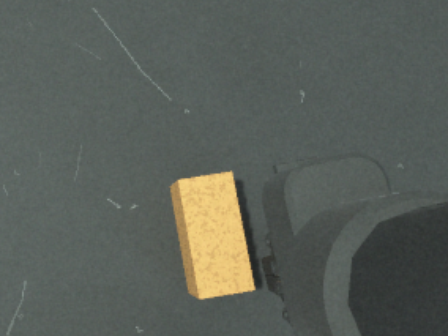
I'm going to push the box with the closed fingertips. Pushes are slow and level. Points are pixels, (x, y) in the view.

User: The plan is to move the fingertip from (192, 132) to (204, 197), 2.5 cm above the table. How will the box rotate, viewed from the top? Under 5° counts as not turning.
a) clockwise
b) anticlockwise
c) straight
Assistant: c

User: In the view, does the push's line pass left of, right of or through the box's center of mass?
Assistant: Through it

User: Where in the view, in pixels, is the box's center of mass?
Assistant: (209, 234)
